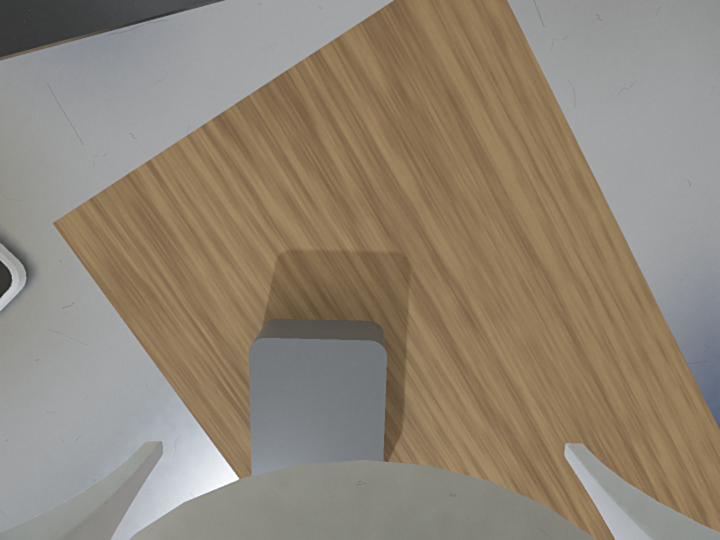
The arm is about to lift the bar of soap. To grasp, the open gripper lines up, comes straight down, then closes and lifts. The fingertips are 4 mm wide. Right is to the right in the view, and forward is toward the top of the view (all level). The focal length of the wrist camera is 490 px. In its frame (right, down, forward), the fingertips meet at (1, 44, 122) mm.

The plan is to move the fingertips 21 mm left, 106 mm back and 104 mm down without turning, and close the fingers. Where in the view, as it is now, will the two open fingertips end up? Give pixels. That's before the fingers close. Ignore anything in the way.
(221, 521) and (420, 522)

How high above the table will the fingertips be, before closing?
12 mm

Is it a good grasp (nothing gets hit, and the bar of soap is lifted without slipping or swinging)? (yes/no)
no

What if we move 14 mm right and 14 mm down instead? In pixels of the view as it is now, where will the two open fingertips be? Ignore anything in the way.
(233, 420) and (596, 421)

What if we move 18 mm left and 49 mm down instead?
(167, 368) and (456, 369)

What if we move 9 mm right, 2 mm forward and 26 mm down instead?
(228, 392) and (562, 393)

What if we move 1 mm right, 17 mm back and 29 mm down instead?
(208, 445) and (525, 446)
